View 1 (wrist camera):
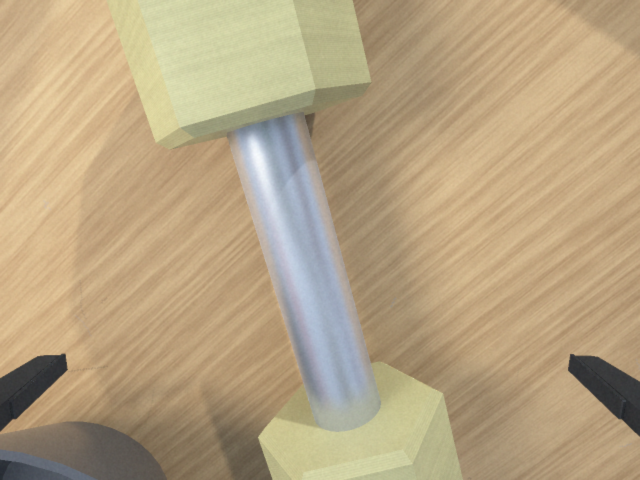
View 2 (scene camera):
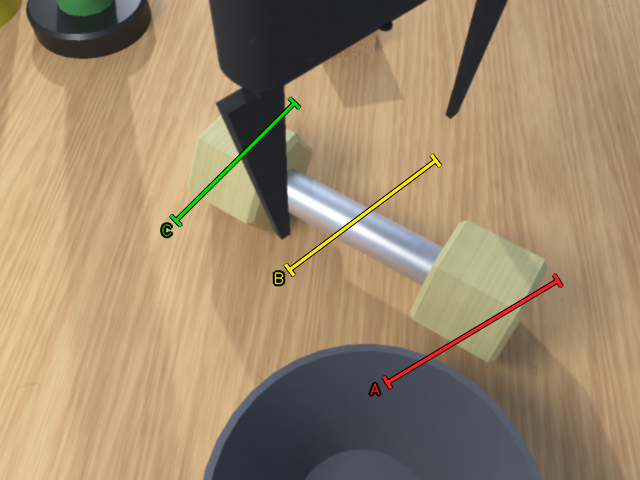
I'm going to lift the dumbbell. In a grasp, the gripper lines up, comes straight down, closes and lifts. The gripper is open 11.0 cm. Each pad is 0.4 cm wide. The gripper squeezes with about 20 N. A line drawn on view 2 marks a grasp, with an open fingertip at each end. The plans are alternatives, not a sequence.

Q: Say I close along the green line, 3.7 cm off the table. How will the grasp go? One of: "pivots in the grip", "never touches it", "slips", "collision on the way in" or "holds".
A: slips

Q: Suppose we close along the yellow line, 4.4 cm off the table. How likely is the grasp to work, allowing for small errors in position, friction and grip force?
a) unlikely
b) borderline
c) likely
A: a
